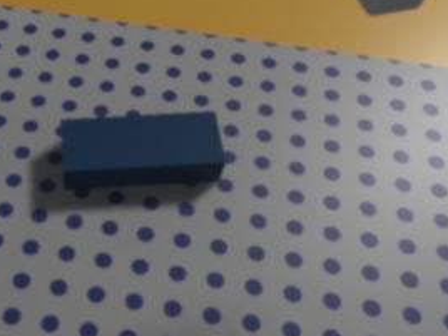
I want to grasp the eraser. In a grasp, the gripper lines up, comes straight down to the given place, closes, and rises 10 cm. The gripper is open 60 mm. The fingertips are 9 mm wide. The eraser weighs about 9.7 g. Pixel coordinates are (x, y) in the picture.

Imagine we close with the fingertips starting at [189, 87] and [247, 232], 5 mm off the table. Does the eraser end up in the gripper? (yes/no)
yes
